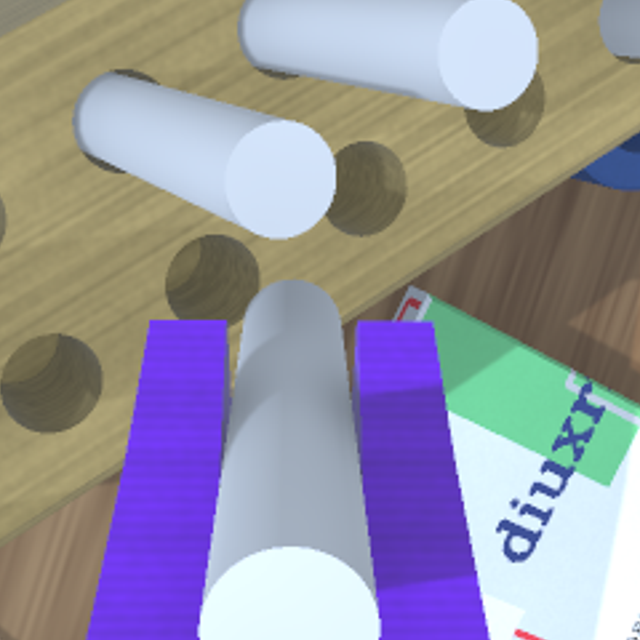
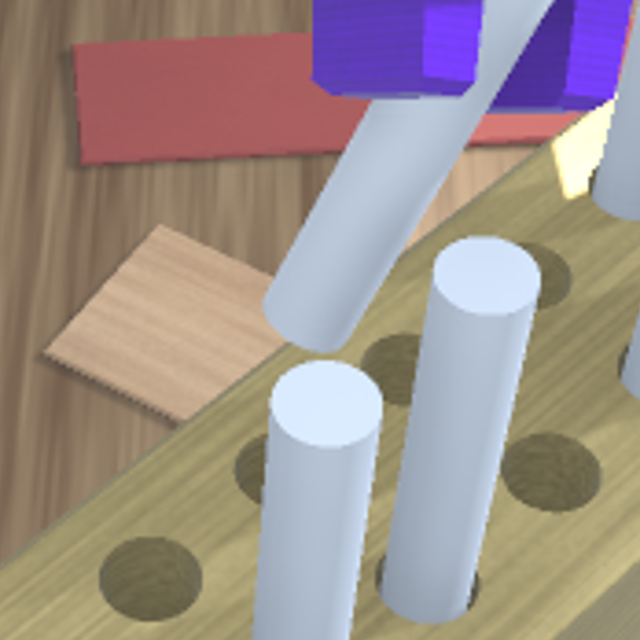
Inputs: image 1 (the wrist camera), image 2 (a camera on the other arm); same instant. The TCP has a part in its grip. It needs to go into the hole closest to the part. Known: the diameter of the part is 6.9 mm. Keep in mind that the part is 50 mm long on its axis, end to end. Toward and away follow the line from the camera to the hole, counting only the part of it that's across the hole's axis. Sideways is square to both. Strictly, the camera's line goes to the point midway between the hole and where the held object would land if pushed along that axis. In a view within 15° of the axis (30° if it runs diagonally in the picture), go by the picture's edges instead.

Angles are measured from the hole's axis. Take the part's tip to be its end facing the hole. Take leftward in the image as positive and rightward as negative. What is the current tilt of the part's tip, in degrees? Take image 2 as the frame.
20°

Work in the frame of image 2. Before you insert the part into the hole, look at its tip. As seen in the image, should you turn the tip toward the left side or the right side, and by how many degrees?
The right side, 20 degrees

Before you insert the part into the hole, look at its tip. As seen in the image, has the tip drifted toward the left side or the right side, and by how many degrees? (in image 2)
The left side, 20 degrees

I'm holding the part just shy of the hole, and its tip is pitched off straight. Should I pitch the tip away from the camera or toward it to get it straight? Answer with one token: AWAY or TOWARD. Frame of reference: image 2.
AWAY

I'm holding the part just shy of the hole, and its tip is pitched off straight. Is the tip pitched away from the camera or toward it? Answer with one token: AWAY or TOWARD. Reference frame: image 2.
TOWARD

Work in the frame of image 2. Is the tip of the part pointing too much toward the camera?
Yes
